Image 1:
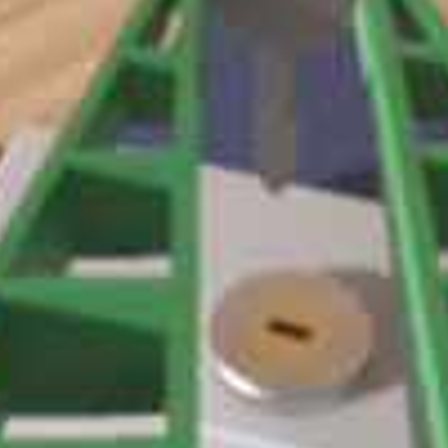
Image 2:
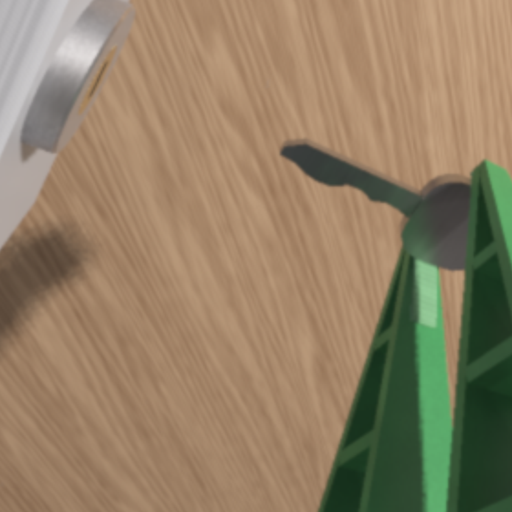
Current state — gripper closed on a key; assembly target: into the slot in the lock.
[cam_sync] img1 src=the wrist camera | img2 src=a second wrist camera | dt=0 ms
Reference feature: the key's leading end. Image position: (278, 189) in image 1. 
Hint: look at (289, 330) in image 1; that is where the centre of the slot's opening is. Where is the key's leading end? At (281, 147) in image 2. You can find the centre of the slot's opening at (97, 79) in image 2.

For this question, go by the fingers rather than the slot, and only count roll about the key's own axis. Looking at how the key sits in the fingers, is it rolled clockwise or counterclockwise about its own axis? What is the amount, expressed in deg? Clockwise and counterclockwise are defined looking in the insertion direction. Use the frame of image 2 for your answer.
clockwise, 19°

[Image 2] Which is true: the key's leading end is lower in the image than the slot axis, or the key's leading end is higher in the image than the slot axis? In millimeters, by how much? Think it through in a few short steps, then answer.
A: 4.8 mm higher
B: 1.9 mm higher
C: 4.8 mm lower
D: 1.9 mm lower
Tip at (281, 147), slot at (97, 79)
Gap along the axis ≈ 29.1 mm
Pushed straight in, it lands at (103, 68)
Its miss has a component of 12.8 px toward the top of the picture
Scale that way ≈ 6.61 px/mm
Offset = 12.8 / 6.61 = 1.9 mm
=> B

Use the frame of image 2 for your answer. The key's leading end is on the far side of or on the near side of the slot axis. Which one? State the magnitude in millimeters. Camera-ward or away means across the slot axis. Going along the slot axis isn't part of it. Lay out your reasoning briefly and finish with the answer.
Image 2: tip at (281, 147), slot at (97, 79)
Image 1: tip at (278, 189), slot at (289, 330)
Let g be the gap along the axis, d the offset away from image 2's camera, and s the offset downward in image 2
s ≈ -1.9 mm
In image 2 it looks 28.9 mm out along the axis: 1.0 g + 0.09 d = 28.9
In image 1 it looks -2.0 mm across the axis (right is positive): 0.67 d + 0.75 s = -2.0
Solving: g = 29.0 mm, d = -0.9 mm
=> near side, 0.9 mm
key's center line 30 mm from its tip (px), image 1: (280, 24)
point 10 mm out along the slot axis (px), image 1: (290, 285)
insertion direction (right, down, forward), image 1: [0.01, 0.81, 0.59]
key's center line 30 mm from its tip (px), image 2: (426, 211)
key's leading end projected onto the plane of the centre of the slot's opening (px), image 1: (276, 326)
